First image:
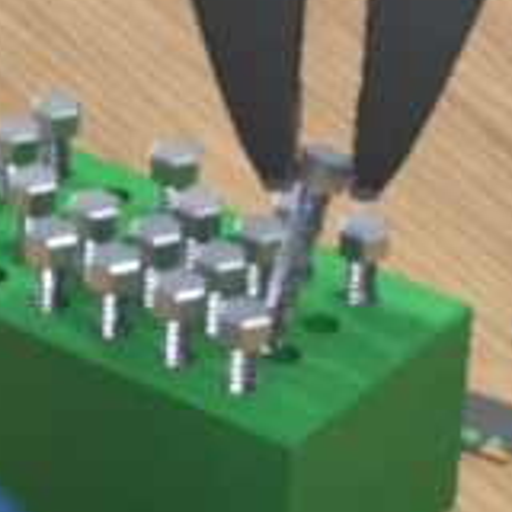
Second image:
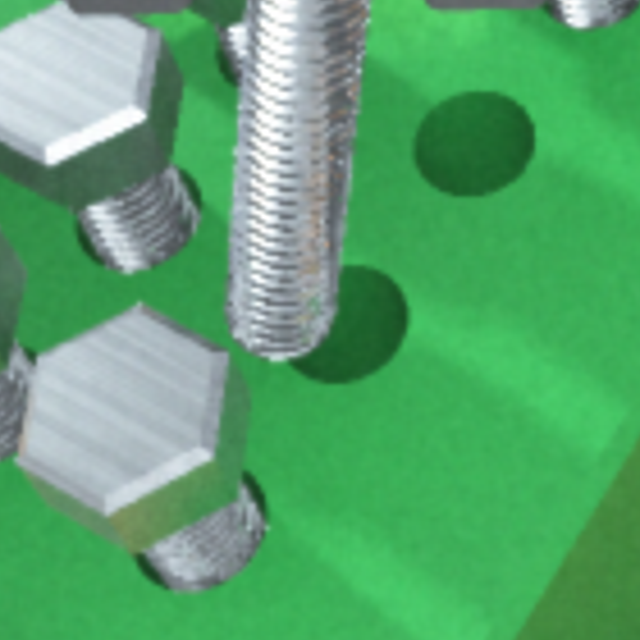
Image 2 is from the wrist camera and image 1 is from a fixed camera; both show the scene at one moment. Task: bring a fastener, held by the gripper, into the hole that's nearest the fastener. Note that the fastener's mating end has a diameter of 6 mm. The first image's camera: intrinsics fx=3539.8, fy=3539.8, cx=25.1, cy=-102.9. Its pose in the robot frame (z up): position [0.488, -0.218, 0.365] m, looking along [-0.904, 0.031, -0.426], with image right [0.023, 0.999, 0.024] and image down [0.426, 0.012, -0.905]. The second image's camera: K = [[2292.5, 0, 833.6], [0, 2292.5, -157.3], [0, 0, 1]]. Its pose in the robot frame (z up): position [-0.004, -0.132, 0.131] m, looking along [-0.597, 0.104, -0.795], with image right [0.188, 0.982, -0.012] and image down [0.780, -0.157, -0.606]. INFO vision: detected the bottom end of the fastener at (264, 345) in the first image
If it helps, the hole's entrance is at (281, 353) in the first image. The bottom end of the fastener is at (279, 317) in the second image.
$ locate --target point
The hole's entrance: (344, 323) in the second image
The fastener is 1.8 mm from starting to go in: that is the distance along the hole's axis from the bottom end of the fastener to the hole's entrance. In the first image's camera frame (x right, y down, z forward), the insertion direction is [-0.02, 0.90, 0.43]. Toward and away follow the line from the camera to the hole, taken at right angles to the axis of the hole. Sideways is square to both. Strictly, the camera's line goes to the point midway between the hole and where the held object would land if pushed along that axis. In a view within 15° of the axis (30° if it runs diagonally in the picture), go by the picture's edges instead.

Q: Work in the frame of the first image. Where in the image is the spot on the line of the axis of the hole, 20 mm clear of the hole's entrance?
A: (288, 260)

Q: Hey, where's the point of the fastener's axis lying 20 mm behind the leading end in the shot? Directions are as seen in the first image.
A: (297, 249)

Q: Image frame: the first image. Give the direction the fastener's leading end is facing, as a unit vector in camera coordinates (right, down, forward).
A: [-0.27, 0.91, 0.30]

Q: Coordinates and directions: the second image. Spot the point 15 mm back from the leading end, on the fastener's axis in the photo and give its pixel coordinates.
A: (295, 151)

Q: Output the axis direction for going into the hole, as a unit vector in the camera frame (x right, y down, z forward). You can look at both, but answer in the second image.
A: [0.01, 0.61, 0.80]

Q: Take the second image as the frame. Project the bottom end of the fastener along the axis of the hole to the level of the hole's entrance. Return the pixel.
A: (285, 331)

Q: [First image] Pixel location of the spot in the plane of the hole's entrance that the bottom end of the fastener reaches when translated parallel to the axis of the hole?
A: (264, 353)

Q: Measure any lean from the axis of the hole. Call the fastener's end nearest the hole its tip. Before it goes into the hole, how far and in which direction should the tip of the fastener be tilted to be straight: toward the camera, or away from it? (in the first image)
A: 8° away from the camera

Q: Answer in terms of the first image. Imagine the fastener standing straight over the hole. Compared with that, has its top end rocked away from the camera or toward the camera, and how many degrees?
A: Away from the camera, 8 degrees.

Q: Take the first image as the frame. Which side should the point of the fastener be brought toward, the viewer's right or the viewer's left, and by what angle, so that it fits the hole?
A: The viewer's right, 14°

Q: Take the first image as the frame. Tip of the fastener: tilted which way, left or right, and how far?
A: 14° to the left
